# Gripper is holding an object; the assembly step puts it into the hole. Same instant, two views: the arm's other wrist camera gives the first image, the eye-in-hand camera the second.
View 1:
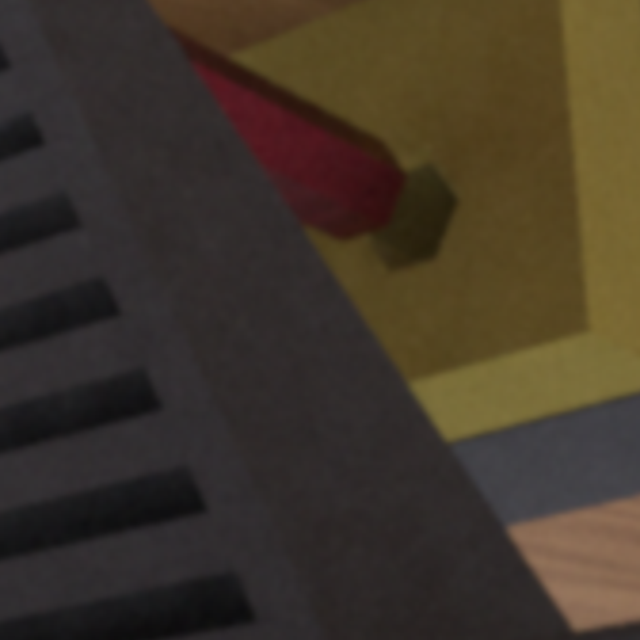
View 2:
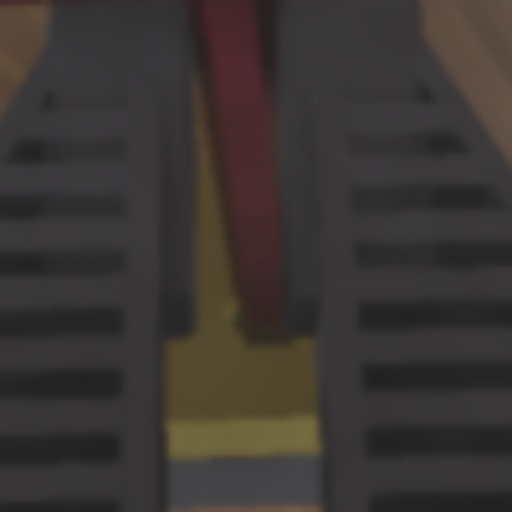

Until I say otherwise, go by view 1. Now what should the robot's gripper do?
It's lined up and straight, so guide it straight in.
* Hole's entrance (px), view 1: [403, 213]
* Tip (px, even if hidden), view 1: [367, 193]
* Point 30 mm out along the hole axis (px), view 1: [60, 37]
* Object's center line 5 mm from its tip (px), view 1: [314, 166]
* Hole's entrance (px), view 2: [269, 311]
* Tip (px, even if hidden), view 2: [268, 295]
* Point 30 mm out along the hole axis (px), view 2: [250, 158]
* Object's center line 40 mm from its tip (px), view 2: [240, 69]
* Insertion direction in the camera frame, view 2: [0.06, 0.52, 0.85]
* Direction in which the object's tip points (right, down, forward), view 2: [0.06, 0.52, 0.85]
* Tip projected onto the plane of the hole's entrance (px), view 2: [270, 311]
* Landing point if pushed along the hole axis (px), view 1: [404, 212]
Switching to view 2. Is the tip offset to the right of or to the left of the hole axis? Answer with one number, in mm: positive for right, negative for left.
0
